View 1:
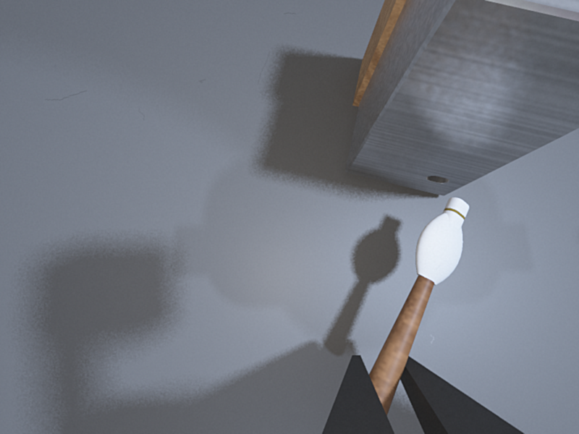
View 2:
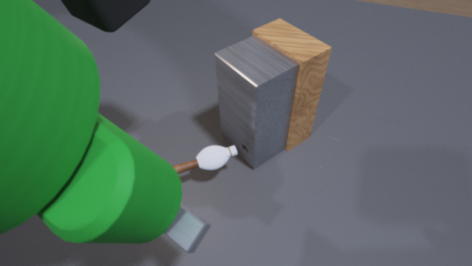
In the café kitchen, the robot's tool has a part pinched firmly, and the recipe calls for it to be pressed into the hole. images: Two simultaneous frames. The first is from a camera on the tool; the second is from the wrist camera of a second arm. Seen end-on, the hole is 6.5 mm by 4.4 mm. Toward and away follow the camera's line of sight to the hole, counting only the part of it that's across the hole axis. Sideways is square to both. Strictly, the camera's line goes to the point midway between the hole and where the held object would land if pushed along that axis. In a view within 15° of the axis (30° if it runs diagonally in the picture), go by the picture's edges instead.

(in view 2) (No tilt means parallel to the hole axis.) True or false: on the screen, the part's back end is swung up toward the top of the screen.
True
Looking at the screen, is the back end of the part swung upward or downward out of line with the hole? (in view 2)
upward
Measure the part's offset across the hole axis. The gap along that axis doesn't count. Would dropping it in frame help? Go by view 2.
Yes
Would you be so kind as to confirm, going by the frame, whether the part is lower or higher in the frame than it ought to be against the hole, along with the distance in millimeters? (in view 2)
Higher, 2.2 mm
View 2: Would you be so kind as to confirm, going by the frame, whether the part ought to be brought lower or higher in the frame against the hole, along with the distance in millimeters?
Lower, 2.2 mm
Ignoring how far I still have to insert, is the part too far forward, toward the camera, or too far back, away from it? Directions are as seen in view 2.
It's too far forward.
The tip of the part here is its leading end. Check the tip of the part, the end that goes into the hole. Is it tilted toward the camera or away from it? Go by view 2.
Toward the camera
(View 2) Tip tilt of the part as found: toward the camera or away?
As found, the tip is tilted 8° toward the camera.
